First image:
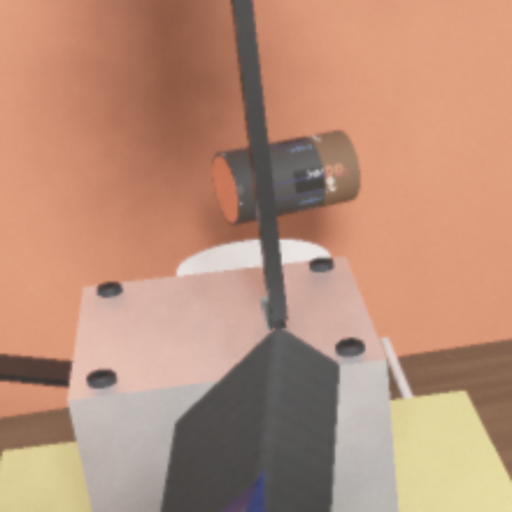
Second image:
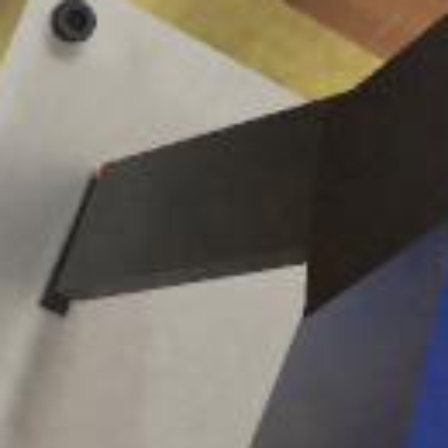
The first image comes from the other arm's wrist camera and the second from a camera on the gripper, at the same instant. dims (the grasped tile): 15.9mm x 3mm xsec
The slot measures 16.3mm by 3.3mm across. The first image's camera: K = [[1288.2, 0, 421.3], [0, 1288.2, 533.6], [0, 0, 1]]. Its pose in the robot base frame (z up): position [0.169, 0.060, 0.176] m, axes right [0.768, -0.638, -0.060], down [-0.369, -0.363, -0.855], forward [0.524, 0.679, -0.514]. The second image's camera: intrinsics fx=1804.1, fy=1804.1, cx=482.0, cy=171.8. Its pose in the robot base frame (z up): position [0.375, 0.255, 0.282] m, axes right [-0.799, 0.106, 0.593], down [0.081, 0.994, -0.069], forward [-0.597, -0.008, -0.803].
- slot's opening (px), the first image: [274, 312]
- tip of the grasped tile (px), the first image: [276, 303]
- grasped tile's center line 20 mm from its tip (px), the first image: [264, 198]
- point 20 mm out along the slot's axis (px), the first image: [261, 206]
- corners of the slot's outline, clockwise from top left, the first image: [262, 298], [279, 296], [287, 326], [268, 328]
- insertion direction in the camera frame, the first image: [0.06, 0.86, 0.51]
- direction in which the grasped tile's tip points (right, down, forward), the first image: [0.04, 0.82, 0.57]
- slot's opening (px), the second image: [81, 245]
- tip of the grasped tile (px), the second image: [89, 232]
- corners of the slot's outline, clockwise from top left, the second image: [95, 175], [119, 187], [67, 317], [42, 306]
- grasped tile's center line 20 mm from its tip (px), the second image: [172, 213]
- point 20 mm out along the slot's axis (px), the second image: [160, 238]
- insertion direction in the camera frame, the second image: [-0.59, 0.07, 0.80]
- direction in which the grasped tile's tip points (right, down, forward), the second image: [-0.61, 0.13, 0.78]
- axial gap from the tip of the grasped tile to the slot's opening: 2.1 mm
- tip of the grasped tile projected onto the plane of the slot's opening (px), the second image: [81, 233]
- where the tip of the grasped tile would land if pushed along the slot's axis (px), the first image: [277, 314]
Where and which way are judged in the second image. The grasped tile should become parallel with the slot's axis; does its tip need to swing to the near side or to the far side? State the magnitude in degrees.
1° to the far side
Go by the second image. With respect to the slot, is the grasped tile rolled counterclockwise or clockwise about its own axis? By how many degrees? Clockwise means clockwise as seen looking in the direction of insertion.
0°
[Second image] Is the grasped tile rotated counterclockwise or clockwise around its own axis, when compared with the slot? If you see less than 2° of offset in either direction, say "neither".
neither
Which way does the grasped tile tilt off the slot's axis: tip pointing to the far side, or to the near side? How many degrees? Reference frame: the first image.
4° to the far side
